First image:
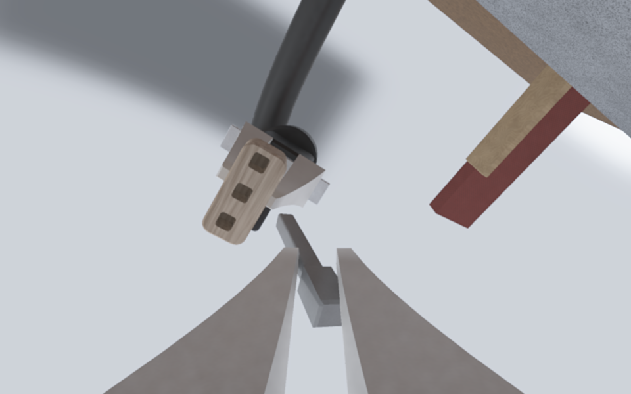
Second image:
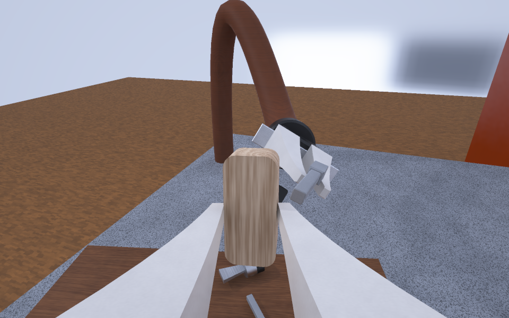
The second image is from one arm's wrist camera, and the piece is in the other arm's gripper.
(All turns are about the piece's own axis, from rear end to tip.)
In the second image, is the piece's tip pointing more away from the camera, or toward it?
Toward
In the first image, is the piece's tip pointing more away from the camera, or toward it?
Away
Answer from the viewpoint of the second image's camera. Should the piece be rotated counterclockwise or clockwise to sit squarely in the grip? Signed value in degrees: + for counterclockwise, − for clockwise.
-14
